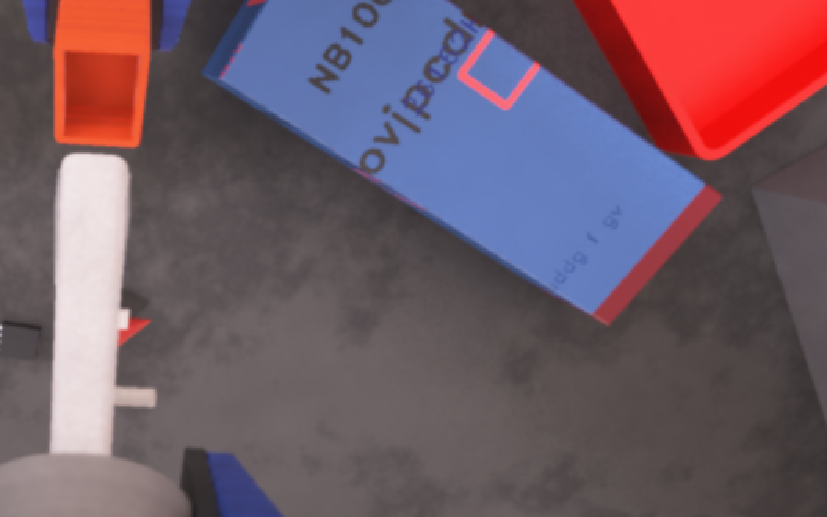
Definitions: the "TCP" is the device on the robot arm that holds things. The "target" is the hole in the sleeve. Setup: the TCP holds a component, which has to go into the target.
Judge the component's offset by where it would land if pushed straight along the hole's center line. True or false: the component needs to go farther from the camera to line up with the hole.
False

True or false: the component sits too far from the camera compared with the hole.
True

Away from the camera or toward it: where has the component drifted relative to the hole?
Away from it

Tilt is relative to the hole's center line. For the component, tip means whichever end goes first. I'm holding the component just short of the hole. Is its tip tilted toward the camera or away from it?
Away from the camera.
